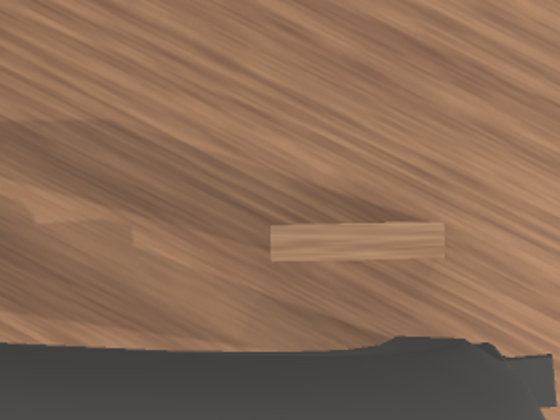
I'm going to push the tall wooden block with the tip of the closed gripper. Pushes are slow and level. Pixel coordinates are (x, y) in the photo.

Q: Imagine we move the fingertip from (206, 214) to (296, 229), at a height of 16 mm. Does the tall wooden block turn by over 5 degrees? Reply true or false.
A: false
